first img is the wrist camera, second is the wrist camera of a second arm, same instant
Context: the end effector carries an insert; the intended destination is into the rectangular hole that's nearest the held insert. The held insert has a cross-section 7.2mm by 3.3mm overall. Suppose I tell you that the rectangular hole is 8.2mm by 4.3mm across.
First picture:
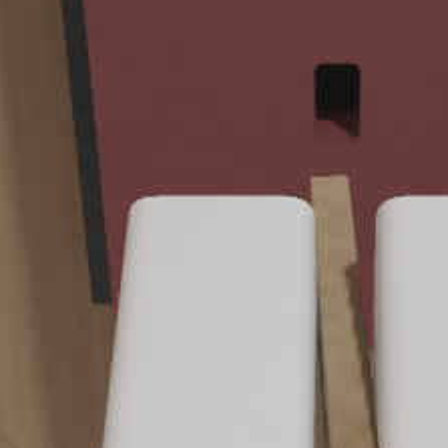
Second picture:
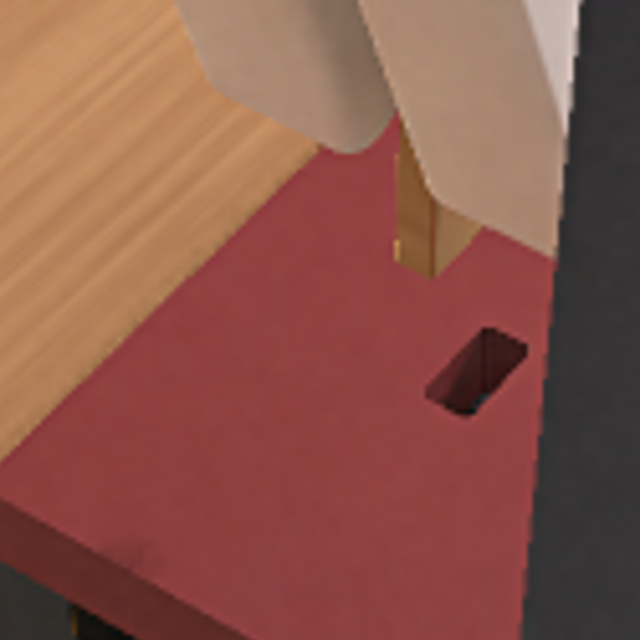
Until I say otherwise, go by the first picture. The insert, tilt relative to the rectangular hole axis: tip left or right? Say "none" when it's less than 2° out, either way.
Left
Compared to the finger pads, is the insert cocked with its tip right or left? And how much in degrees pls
3° left
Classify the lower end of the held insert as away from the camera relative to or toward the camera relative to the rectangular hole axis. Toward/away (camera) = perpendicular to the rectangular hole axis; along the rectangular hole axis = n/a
Away
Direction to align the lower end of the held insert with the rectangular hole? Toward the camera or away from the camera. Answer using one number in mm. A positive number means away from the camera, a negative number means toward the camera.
-3
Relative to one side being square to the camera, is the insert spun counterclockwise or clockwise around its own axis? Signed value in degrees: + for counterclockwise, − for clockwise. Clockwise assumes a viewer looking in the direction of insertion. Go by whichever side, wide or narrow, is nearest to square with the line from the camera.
-4
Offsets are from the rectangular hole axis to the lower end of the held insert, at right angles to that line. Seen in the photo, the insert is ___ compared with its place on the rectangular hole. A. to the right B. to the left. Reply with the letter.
B
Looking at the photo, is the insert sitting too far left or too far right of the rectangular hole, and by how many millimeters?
Too far left, 1 mm
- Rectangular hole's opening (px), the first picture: (337, 104)
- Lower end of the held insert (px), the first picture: (329, 213)
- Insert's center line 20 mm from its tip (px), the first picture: (340, 340)
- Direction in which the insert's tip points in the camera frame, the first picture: [-0.05, -0.57, 0.82]
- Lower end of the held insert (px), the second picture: (443, 238)
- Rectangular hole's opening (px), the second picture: (477, 371)
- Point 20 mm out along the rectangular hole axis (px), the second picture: (474, 176)
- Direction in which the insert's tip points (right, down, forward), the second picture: [-0.09, 0.77, 0.64]
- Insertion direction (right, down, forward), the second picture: [-0.04, 0.79, 0.61]
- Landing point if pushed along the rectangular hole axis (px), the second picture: (446, 392)
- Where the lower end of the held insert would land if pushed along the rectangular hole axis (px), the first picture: (330, 131)
